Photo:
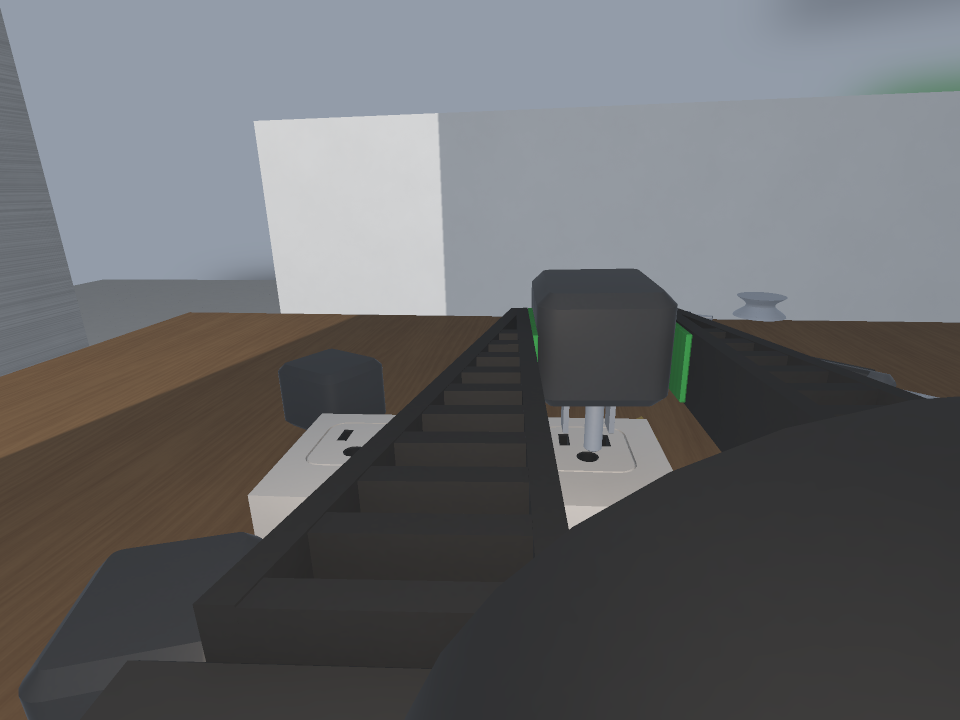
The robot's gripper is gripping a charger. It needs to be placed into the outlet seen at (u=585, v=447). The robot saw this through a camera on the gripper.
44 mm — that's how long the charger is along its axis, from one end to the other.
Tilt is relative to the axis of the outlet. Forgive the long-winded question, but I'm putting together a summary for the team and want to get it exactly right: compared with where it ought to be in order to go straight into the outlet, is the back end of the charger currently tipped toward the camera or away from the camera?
Toward
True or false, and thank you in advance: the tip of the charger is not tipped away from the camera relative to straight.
False
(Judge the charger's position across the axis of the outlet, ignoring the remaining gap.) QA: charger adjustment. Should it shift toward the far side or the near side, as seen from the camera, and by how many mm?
Far side, 15.7 mm
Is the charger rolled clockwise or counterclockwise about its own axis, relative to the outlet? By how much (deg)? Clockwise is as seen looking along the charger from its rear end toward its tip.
counterclockwise, 2°
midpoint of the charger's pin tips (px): (589,437)
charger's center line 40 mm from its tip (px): (597,296)
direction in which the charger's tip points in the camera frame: [0.02, 0.94, 0.35]
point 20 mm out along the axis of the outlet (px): (588,387)
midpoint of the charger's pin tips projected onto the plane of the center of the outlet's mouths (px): (587,473)
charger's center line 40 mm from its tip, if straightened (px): (596,295)
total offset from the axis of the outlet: 1.57 cm
